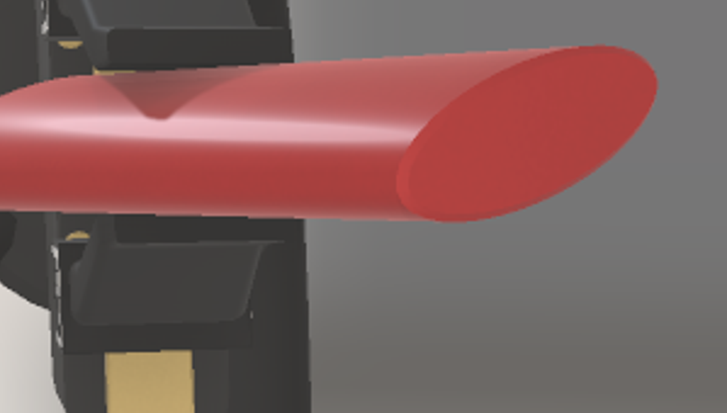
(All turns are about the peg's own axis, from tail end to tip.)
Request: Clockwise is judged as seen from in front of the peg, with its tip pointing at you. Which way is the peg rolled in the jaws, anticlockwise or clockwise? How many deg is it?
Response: Anticlockwise, 17°

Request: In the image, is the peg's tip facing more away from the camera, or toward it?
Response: Toward

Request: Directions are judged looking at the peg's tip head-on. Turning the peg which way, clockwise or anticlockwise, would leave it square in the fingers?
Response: Clockwise

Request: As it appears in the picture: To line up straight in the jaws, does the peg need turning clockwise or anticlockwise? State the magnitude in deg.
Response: Clockwise, 17°

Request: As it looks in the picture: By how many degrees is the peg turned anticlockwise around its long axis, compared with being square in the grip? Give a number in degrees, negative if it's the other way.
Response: 17
